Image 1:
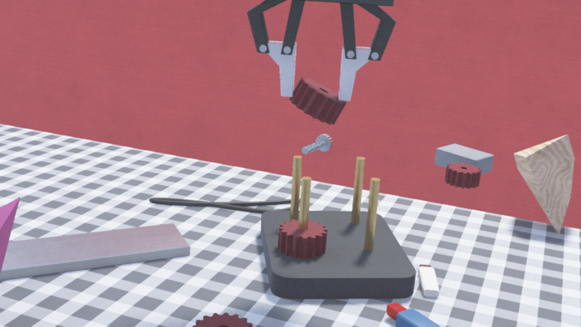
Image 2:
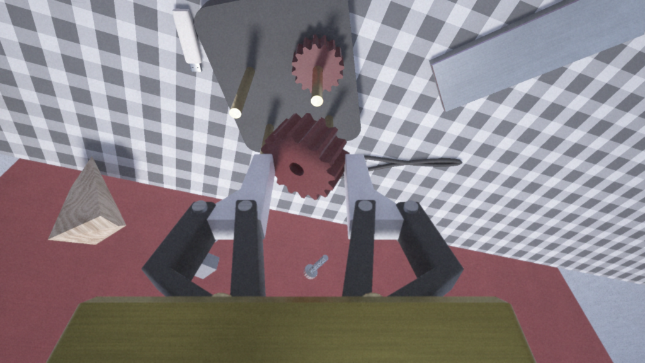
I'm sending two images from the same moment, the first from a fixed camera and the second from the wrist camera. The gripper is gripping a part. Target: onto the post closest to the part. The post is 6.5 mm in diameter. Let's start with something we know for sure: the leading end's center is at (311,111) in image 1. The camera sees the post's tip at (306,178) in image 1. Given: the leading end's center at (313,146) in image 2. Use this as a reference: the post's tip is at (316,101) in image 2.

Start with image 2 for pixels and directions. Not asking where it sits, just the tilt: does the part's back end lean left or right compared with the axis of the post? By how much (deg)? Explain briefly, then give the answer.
Leading end at (313,146)
10 mm back along its center line: (303,160)
If it were straight, that would be at (313,162)
The difference has a component of 10.5 px left
At about 2.44 px/mm, that's 10.5 / 2.44 = 4.3 mm
Its back end leans asin(4.3 / 10) = 25° that way, so its leading end points right
Answer: Left, 25 degrees
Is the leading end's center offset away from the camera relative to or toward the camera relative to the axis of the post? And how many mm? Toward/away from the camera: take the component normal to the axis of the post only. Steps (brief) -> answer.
Image 2: leading end at (313,146), post at (316,101)
Image 1: leading end at (311,111), post at (306,178)
Let g be the gap along the axis, d the offset away from image 2's camera, and s the offset to the right in image 2
s ≈ -0.8 mm
In image 2 it looks 19.2 mm out along the axis: 0.51 g + 0.86 d = 19.2
In image 1 it looks 43.3 mm out along the axis: 0.95 g + 0.32 d + 0.02 s = 43.3
Solving: g = 47.6 mm, d = -5.9 mm
Answer: Toward, 5.9 mm
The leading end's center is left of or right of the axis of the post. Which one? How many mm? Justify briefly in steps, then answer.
Leading end at (313,146), post at (316,101)
Gap along the axis ≈ 48.0 mm
Pushed straight on, it lands at (315,90)
Its miss has a component of 1.4 px left
Scale that way ≈ 1.83 px/mm
Offset = 1.4 / 1.83 = 0.8 mm
Answer: Left, 0.8 mm
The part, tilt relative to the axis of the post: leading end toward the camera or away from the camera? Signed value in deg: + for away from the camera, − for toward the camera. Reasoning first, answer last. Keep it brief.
Leading end at (313,146)
10 mm back along its center line: (303,160)
If it were straight, that would be at (313,162)
The difference has a component of 0.6 px away from the camera
At about 1.82 px/mm, that's 0.6 / 1.82 = 0.3 mm
Its back end leans asin(0.3 / 10) = 2° that way, so its leading end points toward the camera
Answer: -2
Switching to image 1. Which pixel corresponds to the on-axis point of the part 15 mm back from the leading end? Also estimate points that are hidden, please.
(323,91)
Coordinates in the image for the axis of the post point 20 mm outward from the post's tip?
(308,149)
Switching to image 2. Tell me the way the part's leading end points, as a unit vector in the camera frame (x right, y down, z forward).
[0.43, -0.64, 0.64]
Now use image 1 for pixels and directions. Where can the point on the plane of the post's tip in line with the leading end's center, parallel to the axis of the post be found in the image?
(307,181)
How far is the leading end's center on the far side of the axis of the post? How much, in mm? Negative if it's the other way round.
-6.4
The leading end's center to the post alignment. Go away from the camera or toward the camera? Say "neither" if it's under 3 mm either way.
Away
